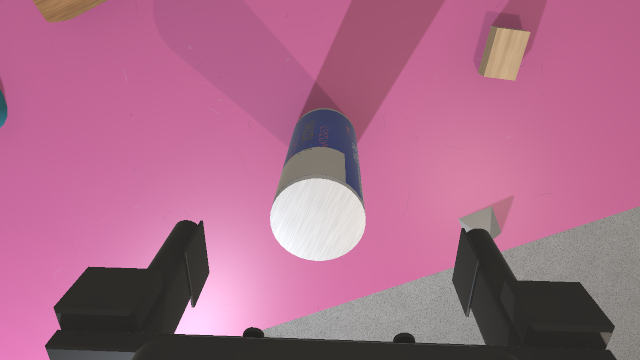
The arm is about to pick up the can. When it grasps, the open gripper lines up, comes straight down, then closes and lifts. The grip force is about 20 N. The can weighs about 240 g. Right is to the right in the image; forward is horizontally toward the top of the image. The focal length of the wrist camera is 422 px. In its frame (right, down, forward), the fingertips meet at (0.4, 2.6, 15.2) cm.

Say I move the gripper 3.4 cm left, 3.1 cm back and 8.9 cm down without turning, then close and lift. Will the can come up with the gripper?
No.
